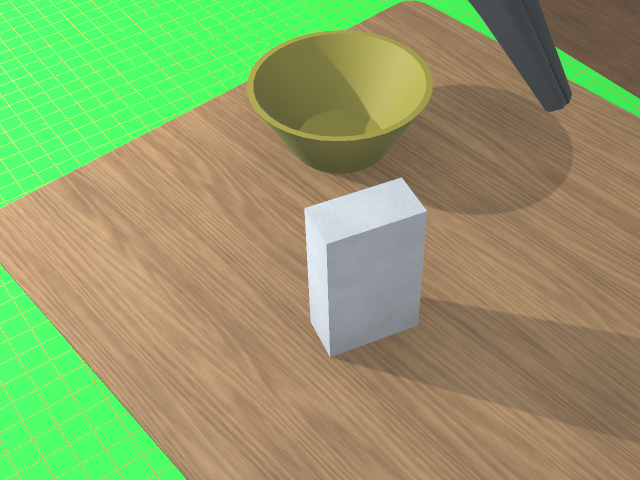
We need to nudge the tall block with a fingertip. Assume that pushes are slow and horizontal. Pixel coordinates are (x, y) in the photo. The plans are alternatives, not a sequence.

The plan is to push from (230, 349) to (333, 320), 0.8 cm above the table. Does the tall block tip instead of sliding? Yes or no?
No

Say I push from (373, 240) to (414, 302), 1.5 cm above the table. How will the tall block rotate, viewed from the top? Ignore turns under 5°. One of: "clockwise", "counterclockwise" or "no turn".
clockwise

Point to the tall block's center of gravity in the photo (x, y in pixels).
(364, 270)

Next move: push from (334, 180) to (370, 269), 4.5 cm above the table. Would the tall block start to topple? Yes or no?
Yes

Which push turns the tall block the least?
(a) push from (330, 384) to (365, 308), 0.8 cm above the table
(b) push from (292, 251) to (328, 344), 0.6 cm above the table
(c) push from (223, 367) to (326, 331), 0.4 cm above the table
(c)
